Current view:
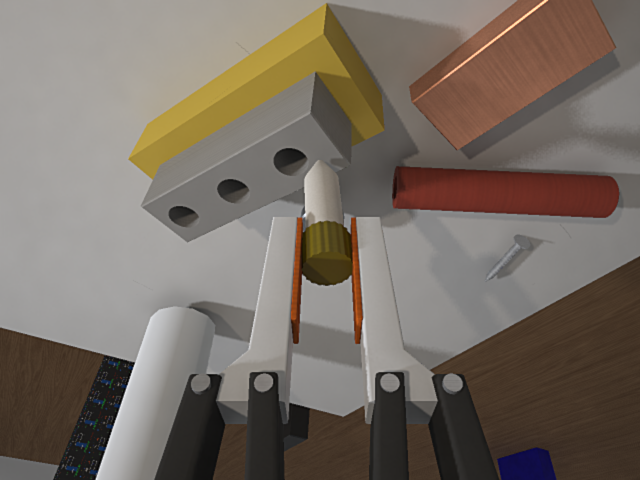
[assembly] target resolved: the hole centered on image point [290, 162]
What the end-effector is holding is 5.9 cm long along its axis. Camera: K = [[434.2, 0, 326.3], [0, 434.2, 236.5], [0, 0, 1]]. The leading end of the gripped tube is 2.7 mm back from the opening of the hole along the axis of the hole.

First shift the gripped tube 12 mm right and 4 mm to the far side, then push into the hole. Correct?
Not yet. That move goes the wrong way. Swing the gripped tube's back end 5 degrees left and 4 degrees to the far side, pivoting on its tip. Move the gripped tube 12 mm left and 4 mm to the far side. Then guide it straight in.
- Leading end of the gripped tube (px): (320, 163)
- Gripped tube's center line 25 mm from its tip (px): (323, 201)
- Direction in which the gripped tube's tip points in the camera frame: [-0.05, -0.70, 0.71]
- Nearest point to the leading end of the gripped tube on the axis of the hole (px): (290, 166)
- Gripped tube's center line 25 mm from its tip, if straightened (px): (316, 204)
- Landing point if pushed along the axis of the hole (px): (320, 159)
